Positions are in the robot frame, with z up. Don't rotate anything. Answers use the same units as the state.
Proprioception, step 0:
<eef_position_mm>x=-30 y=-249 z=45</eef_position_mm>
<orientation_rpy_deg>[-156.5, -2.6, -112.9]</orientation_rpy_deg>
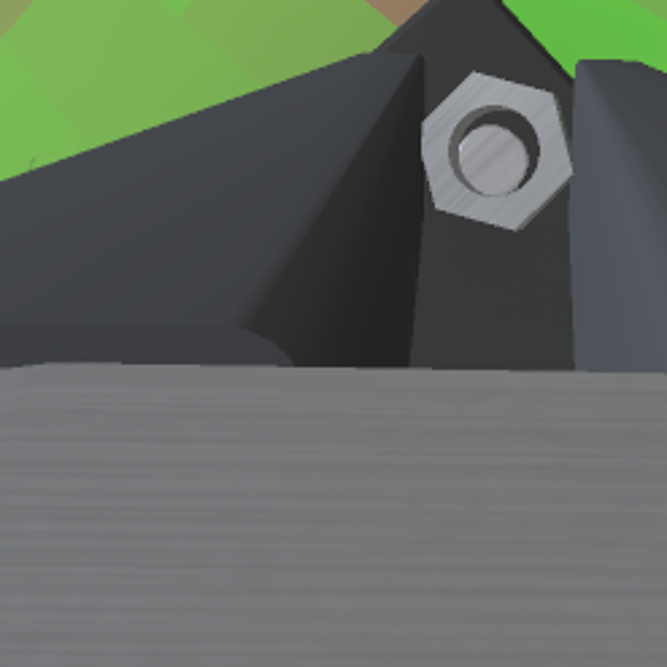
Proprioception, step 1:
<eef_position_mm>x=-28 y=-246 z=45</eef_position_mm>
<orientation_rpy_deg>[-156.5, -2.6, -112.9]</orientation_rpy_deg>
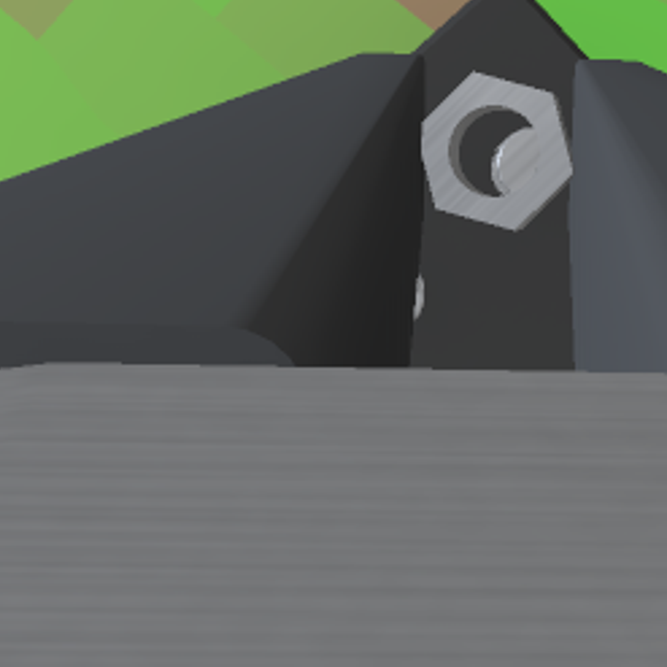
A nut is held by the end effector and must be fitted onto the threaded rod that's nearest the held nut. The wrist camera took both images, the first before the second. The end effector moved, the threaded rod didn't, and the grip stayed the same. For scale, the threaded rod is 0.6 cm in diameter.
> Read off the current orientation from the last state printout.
[-156.5, -2.6, -112.9]
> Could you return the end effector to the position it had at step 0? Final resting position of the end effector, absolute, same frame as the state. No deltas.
x=-30 y=-249 z=45
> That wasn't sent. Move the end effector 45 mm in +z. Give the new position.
x=-28 y=-246 z=90
